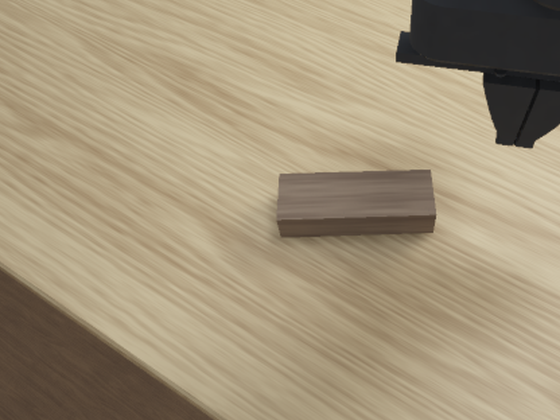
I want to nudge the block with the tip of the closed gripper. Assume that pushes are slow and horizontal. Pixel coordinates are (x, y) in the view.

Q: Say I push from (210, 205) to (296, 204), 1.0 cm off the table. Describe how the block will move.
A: It slides along with almost no turn.
